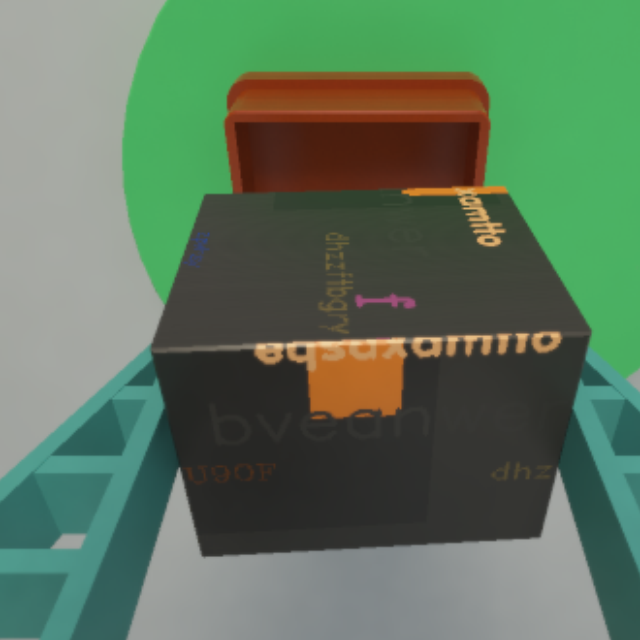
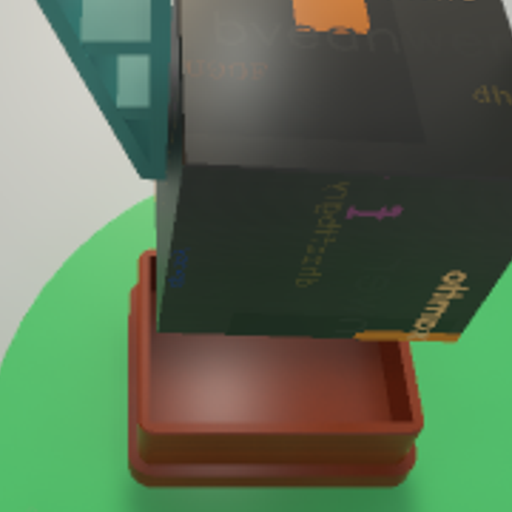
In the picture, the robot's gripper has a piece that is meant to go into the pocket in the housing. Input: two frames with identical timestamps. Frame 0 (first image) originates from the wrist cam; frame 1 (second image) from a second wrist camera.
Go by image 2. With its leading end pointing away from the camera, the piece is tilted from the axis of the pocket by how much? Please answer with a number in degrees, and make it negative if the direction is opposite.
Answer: -1
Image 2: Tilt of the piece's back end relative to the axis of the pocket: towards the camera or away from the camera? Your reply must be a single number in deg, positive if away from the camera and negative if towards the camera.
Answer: 1
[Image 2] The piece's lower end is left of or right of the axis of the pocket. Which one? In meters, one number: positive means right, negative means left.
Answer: 0.000
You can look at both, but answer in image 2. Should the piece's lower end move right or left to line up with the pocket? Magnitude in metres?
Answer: 0.000 m
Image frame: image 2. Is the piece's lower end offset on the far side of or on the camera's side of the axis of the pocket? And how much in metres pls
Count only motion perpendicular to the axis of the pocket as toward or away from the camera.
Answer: 0.000 m
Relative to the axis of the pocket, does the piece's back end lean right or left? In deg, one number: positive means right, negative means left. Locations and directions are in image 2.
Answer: 4
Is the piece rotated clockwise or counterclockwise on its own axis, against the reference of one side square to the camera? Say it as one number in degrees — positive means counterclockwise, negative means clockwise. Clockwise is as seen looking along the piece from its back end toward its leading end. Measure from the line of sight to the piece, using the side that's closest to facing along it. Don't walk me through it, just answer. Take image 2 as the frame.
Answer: 21
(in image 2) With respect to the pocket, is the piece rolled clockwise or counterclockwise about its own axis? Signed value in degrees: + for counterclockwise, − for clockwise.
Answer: 0
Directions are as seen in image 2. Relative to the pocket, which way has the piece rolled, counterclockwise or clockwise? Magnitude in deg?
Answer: 0°
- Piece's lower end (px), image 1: x=357, y=286
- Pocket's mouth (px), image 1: x=358, y=208
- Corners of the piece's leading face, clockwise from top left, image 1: x=204, y=193, x=503, y=185, x=481, y=361, x=233, y=371
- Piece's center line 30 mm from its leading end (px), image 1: x=369, y=409
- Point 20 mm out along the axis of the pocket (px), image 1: x=356, y=257
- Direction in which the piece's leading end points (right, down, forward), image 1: [-0.07, -0.58, 0.81]
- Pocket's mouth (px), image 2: x=273, y=334
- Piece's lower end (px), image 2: x=296, y=245
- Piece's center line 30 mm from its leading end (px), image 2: x=340, y=115
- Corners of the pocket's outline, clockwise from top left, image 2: x=148, y=256, x=383, y=256, x=413, y=422, x=149, y=422
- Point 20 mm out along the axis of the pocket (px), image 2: x=287, y=275
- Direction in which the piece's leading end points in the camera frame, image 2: [-0.07, 0.59, 0.80]
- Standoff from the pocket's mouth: 0.029 m
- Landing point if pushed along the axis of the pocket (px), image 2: x=275, y=335
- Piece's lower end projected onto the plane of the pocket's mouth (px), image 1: x=359, y=209
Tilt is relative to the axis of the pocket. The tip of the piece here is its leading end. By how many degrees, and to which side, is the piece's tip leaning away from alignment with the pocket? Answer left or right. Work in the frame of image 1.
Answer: 4 degrees, left
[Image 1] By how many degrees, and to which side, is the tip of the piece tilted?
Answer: 4° to the left
